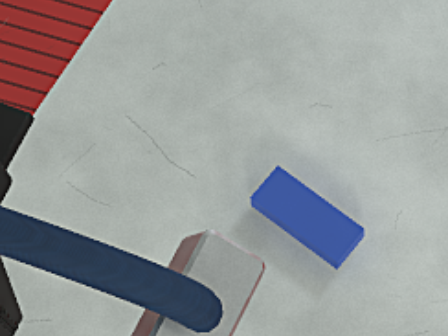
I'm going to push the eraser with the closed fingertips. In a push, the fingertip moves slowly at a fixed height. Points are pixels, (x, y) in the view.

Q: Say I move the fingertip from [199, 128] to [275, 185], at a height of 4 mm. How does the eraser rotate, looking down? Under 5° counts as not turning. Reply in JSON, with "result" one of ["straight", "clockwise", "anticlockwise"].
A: {"result": "straight"}
